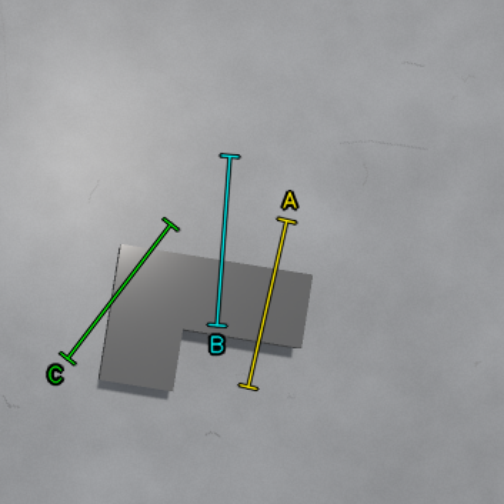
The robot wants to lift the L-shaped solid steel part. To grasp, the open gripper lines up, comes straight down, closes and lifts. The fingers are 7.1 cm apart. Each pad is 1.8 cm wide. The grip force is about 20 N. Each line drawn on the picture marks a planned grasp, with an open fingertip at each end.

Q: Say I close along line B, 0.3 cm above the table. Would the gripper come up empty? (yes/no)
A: yes
